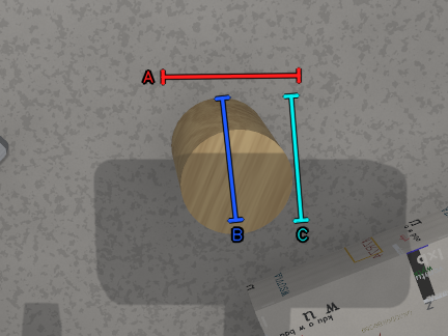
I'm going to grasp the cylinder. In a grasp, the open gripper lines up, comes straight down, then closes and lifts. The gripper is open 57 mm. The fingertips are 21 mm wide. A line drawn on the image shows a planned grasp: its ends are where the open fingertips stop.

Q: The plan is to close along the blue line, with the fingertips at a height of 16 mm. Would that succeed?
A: Yes
